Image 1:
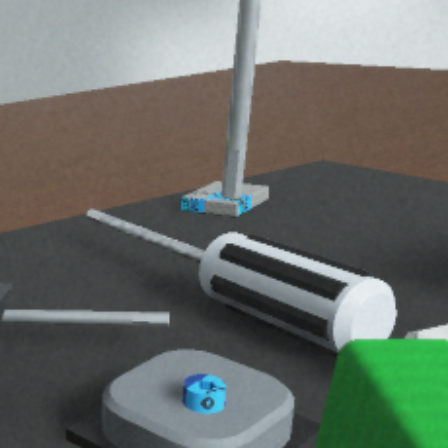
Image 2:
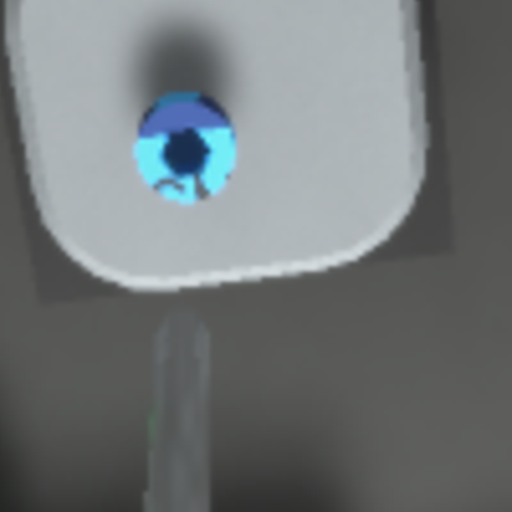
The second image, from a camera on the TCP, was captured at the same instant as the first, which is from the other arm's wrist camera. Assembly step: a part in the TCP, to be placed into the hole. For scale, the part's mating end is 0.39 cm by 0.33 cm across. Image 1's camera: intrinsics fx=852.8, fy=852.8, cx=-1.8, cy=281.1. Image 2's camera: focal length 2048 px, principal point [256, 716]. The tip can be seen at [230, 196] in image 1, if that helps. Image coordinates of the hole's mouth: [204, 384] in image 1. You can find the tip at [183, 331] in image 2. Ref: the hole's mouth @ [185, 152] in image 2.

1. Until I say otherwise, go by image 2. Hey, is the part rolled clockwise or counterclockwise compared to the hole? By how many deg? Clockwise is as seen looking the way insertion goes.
Unclear from this view: somewhere between 26° clockwise and 2° counterclockwise. I'd look again from closer, or from another side.

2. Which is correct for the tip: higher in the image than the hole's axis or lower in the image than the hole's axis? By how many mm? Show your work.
Tip at [183, 331], hole at [185, 152]
Gap along the axis ≈ 43.3 mm
Pushed straight in, it lands at [189, 184]
Its miss has a component of 31.5 px down in the image
Scale that way ≈ 10.96 px/mm
Offset = 31.5 / 10.96 = 2.9 mm
So: Lower, 2.9 mm

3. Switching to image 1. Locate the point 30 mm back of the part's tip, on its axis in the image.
[246, 39]

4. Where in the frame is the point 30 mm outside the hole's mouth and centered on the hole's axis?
[214, 256]

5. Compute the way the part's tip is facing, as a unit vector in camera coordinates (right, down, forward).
[0.02, 0.92, 0.40]

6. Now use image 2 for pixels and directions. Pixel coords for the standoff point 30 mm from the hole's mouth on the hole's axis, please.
[181, 243]

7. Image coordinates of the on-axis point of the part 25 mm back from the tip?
[179, 464]

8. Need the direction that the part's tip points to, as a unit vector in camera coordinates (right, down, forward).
[-0.02, -0.50, 0.87]

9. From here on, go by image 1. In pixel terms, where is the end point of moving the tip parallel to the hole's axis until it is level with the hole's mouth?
[215, 389]

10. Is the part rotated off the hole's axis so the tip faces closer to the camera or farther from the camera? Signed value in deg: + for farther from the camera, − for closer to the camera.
+1
